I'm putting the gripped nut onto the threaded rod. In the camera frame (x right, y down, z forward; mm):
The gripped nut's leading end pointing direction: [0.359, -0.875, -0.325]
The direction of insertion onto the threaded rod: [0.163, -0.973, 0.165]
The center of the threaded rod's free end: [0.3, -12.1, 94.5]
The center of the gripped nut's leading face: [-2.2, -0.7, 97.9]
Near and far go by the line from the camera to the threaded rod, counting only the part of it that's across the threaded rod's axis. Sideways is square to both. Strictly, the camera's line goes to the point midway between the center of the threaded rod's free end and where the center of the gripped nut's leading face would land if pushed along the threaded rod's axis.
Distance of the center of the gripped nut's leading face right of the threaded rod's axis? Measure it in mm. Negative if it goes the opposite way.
-0.5
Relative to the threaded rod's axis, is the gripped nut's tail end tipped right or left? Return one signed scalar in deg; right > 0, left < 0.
-11
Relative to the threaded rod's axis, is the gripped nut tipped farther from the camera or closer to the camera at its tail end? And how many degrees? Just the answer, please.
29° farther
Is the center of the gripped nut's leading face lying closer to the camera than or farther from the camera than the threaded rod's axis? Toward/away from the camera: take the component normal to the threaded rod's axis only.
Farther
